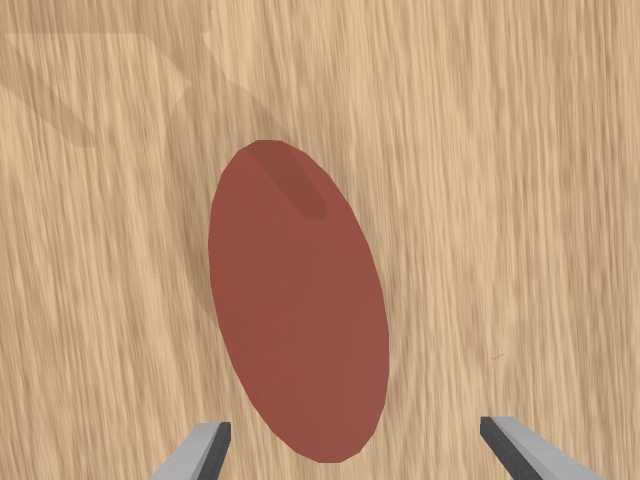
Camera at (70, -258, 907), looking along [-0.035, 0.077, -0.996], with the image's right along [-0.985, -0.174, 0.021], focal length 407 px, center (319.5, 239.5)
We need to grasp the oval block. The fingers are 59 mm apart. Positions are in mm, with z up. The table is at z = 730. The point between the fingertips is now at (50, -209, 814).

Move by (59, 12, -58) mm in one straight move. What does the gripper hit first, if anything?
The oval block

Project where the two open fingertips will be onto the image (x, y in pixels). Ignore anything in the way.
(99, 352) and (257, 349)

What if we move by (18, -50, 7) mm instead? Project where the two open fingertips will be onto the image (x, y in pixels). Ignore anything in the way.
(177, 206) and (460, 203)

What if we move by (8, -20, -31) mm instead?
(235, 310) and (426, 307)

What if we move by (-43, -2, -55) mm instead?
(373, 363) and (529, 360)

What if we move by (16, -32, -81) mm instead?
(243, 248) and (381, 247)

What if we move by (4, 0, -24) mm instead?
(232, 383) and (432, 379)

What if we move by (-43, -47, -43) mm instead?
(406, 247) and (579, 245)
